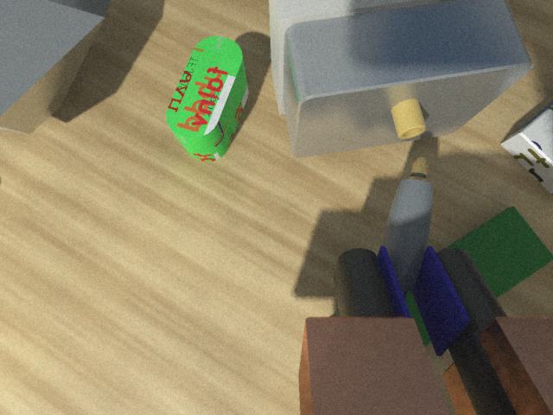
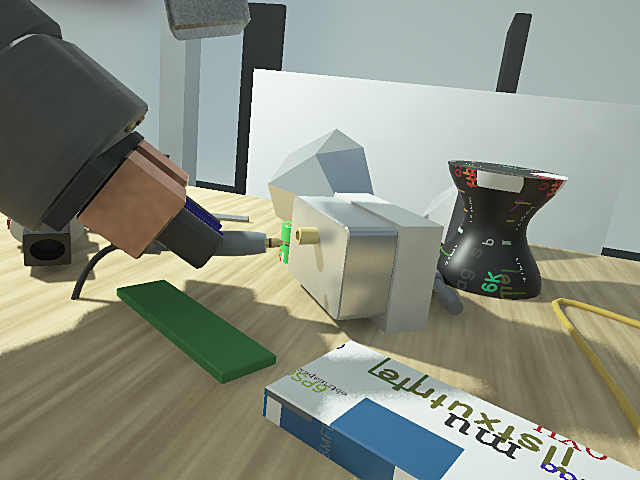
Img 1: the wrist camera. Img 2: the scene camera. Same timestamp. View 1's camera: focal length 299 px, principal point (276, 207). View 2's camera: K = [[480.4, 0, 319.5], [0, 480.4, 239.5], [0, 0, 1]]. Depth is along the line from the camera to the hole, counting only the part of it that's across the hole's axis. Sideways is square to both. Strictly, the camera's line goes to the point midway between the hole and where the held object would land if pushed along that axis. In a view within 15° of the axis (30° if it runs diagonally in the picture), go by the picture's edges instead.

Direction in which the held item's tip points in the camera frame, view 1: [0.24, -0.97, 0.10]
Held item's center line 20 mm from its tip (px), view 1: (408, 223)
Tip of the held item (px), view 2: (283, 242)
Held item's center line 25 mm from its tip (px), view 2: (227, 243)
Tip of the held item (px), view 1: (421, 158)
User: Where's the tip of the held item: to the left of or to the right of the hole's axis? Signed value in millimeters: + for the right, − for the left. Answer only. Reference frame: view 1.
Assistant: 1
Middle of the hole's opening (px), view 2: (297, 236)
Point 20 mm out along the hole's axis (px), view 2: (254, 236)
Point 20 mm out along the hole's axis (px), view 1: (430, 198)
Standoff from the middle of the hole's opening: 7 mm
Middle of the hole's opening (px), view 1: (412, 133)
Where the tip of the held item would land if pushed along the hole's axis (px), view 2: (298, 242)
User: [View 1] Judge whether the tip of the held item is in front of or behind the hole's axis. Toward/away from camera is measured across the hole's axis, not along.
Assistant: Behind
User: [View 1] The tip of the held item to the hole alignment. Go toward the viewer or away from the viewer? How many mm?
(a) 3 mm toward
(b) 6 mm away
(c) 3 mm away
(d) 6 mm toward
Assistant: a
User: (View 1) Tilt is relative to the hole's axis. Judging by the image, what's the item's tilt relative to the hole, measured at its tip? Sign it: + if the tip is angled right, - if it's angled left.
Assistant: 23.6°
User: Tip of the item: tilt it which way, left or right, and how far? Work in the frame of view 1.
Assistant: 23.6° to the left
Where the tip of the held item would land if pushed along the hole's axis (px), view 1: (415, 136)
